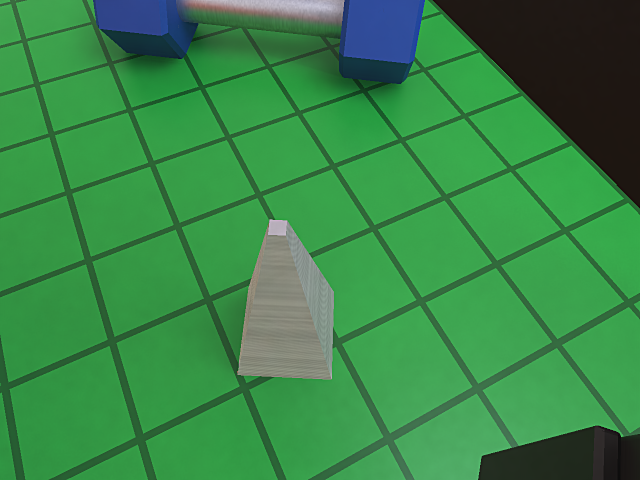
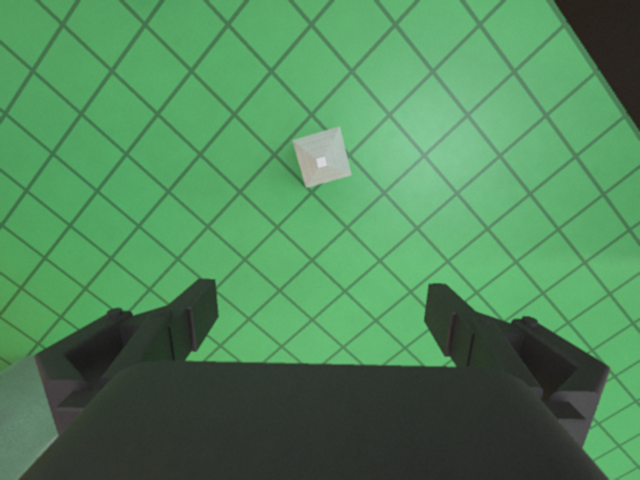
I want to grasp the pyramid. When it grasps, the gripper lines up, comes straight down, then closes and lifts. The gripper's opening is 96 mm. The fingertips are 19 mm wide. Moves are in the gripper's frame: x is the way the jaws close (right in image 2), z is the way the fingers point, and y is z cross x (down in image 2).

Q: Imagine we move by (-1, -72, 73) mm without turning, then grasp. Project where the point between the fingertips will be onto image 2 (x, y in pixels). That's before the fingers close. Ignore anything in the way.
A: (322, 140)

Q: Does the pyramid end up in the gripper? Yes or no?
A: Yes

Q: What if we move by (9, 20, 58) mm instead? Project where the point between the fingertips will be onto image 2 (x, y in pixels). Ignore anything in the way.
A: (334, 285)

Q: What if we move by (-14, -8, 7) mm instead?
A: (292, 277)

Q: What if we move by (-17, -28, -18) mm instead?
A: (277, 254)

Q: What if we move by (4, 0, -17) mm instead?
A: (331, 319)

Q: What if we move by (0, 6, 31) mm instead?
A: (321, 284)

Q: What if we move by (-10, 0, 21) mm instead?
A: (303, 280)

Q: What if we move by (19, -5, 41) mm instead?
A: (355, 259)

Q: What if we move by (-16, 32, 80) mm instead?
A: (300, 287)
